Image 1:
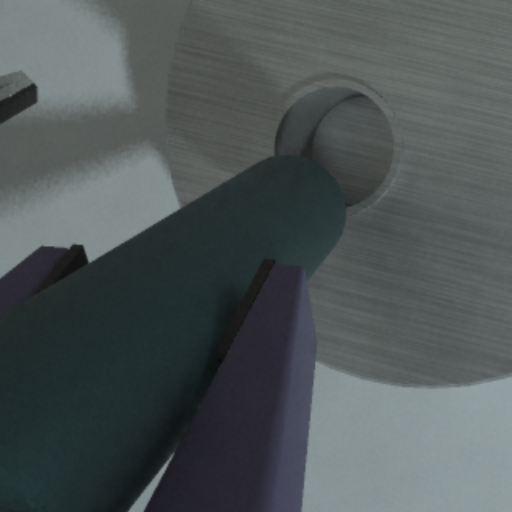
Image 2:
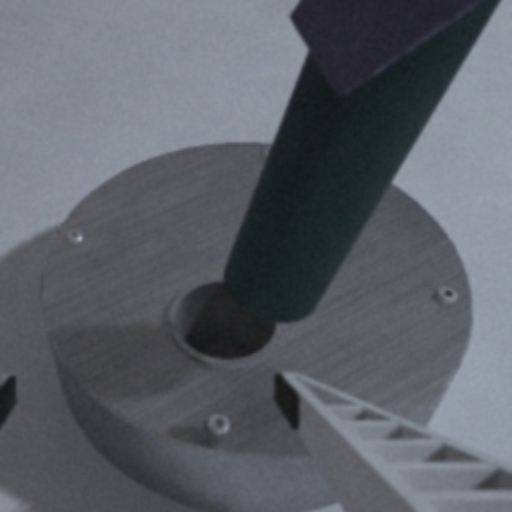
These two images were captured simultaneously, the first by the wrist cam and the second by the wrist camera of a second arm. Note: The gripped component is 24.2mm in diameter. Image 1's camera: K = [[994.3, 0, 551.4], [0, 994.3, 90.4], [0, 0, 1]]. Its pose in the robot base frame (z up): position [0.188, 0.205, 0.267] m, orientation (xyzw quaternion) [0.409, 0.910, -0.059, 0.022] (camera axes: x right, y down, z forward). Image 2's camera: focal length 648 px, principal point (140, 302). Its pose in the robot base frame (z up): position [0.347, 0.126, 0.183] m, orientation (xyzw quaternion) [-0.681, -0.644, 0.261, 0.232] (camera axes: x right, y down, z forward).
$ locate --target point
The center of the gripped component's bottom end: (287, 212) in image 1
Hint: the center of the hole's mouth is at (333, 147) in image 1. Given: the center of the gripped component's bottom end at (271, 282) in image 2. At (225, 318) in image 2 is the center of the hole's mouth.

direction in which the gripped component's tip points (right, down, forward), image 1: [-0.03, -0.09, 1.00]
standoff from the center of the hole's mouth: 26.7 mm
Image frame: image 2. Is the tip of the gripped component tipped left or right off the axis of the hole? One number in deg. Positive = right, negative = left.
-12.2
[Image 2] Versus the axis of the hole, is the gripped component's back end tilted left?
no
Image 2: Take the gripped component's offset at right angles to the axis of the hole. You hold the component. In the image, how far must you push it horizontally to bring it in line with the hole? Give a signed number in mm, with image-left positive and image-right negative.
+11.0 mm
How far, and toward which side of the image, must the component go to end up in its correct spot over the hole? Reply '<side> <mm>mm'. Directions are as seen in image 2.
left 11.0mm
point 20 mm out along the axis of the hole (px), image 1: (305, 144)
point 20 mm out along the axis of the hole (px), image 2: (229, 270)
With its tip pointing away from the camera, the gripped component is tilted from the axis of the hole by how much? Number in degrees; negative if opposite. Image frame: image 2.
0.7
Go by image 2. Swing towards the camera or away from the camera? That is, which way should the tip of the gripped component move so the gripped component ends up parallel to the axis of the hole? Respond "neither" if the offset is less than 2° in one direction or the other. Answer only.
neither
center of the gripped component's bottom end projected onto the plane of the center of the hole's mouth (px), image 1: (327, 208)
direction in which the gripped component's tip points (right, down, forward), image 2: [-0.15, 0.61, 0.78]
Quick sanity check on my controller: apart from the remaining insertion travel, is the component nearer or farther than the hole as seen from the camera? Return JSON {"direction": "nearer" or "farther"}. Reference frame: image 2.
{"direction": "nearer"}
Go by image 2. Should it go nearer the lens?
No
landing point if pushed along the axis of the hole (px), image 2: (262, 348)
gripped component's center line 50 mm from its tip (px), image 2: (355, 110)
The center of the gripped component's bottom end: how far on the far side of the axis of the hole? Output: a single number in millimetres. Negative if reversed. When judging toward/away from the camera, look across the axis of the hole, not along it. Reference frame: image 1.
1.0
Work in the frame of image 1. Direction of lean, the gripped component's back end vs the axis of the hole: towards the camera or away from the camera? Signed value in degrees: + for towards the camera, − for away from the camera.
6.7
